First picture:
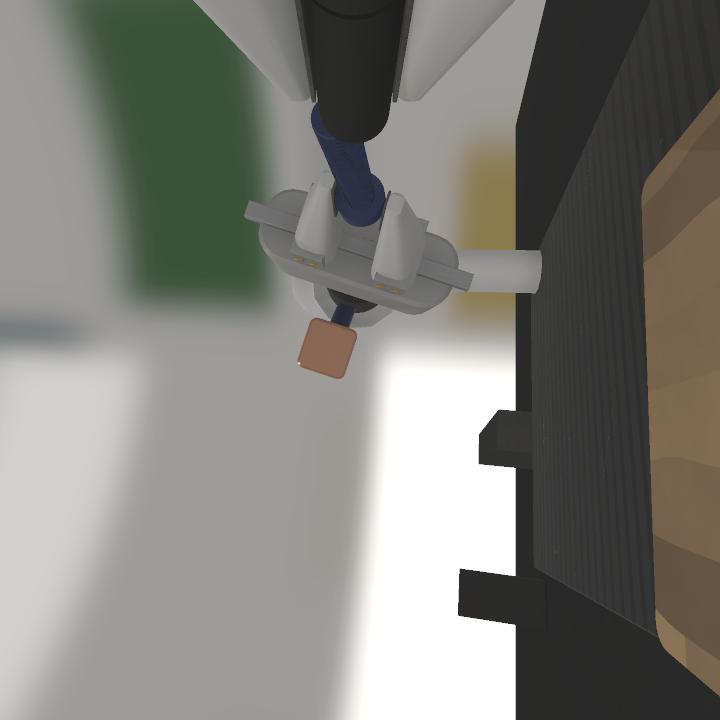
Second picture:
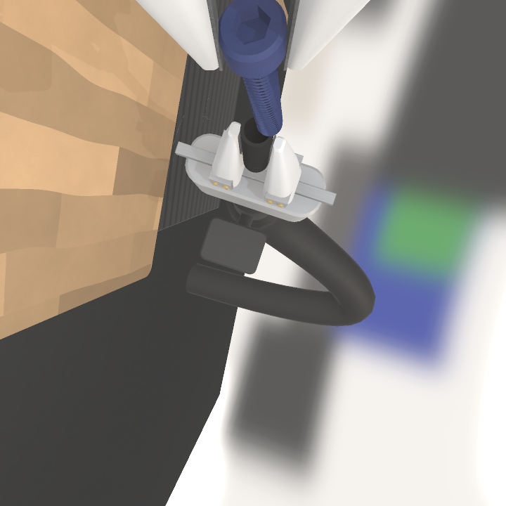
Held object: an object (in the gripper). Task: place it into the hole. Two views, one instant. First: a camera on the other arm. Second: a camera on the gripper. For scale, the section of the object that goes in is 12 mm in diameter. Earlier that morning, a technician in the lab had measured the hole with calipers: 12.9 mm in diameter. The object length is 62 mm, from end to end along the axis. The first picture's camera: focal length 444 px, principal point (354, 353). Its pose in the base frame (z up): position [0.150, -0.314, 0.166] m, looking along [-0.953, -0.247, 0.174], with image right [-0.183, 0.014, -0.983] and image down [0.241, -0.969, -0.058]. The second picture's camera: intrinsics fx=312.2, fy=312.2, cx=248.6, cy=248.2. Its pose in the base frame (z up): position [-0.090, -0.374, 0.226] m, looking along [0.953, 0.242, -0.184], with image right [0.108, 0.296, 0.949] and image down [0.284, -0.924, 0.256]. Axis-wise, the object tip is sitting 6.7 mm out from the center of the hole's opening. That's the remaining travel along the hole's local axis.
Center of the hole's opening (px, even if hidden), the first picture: (354, 108)
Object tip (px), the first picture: (332, 115)
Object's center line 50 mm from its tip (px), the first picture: (358, 192)
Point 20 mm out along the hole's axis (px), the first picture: (354, 148)
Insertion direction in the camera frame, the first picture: [0.00, 0.00, -1.00]
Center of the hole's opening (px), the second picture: (257, 130)
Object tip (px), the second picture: (269, 124)
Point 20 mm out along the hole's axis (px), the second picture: (258, 111)
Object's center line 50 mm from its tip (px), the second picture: (256, 54)
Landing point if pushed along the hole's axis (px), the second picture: (269, 129)
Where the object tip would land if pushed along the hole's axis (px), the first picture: (331, 100)

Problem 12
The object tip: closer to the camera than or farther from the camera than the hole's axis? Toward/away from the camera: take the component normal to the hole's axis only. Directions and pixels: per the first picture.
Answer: Farther

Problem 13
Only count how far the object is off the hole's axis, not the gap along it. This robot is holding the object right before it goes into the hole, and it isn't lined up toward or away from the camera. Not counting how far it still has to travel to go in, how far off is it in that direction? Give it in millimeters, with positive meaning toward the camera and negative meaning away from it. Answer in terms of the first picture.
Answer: -2.1 mm

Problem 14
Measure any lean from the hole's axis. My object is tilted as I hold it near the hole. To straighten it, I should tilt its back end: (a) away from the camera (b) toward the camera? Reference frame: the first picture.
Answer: a

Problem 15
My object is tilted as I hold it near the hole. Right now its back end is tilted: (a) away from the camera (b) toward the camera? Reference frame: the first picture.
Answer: b

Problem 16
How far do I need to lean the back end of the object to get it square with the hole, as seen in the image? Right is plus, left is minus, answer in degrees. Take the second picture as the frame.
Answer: 8°

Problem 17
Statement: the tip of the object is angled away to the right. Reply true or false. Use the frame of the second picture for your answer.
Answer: true
